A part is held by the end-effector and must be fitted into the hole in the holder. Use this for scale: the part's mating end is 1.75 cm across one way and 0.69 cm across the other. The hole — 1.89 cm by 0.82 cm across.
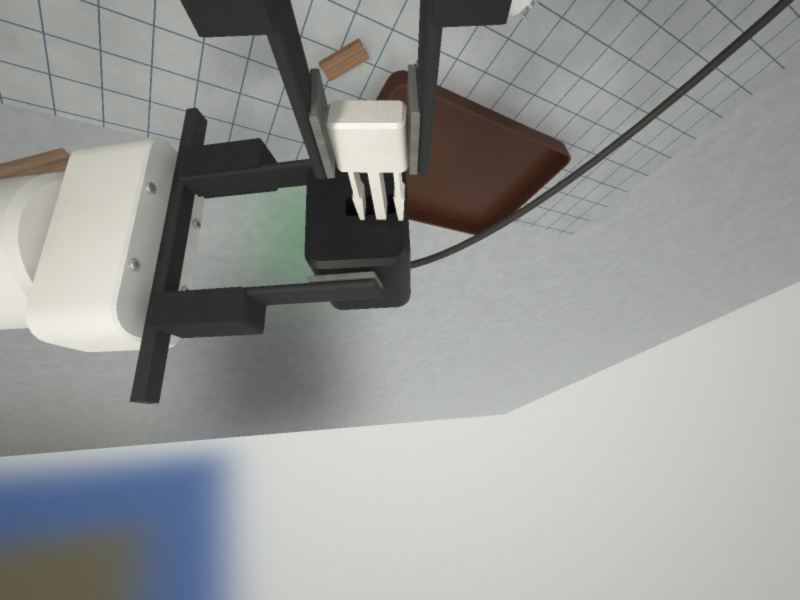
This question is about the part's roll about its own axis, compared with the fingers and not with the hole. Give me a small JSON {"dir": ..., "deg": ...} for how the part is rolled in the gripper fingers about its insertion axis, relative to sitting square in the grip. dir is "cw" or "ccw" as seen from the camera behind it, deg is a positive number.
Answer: {"dir": "cw", "deg": 6}

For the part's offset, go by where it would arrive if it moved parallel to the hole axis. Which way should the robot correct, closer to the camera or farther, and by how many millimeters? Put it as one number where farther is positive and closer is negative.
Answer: +3.9 mm

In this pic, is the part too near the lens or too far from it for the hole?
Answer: Too near

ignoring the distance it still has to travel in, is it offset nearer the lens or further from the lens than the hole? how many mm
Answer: nearer the lens, 3.9 mm

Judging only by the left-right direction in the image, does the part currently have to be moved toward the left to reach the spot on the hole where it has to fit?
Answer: Yes

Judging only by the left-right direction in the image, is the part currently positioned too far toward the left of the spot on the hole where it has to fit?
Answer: No

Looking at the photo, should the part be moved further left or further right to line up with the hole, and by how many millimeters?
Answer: Further left, 3.7 mm

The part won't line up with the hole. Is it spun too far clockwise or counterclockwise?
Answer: It's spun 6° too far clockwise.

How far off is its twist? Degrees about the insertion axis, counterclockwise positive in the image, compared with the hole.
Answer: -6

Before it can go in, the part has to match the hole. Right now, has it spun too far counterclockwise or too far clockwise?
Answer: clockwise

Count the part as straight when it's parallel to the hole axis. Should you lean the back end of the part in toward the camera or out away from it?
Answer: toward

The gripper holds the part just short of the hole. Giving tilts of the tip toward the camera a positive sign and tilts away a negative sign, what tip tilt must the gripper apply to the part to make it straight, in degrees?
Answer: -4°
